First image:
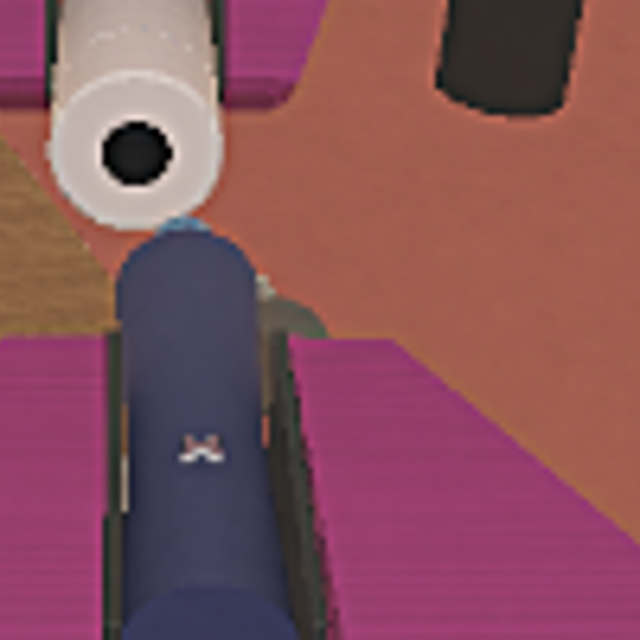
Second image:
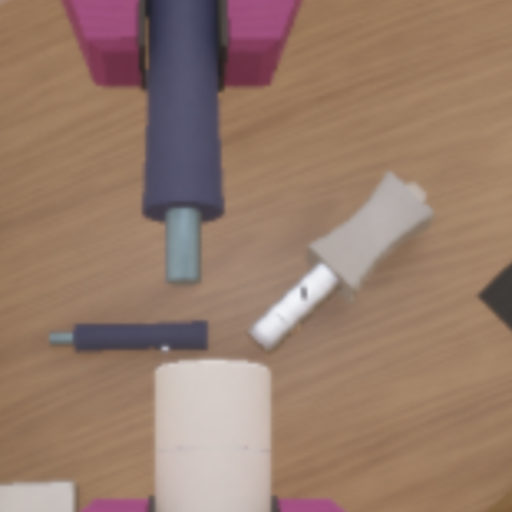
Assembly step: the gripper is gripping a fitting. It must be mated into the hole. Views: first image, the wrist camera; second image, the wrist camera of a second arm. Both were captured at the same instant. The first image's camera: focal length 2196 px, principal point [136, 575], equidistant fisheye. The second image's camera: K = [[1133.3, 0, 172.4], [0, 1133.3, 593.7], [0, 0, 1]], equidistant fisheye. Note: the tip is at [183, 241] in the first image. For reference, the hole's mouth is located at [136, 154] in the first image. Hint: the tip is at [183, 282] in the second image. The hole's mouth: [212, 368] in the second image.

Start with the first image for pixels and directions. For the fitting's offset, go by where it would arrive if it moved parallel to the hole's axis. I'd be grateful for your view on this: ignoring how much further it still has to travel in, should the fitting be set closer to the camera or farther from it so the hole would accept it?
closer

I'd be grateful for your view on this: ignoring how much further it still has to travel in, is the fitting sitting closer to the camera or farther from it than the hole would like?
farther

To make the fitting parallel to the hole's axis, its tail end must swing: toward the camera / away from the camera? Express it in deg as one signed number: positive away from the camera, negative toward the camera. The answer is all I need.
0.1
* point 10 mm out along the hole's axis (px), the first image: [137, 211]
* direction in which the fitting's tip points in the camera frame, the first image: [-0.01, -0.55, 0.83]
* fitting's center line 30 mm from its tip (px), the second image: [182, 37]
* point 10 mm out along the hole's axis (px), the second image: [212, 278]
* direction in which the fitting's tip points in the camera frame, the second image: [0.00, 1.00, 0.05]
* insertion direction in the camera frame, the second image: [0.00, 1.00, 0.05]
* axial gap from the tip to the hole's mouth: 1.0 cm
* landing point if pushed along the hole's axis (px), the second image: [183, 371]
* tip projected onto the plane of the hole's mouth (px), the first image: [180, 182]
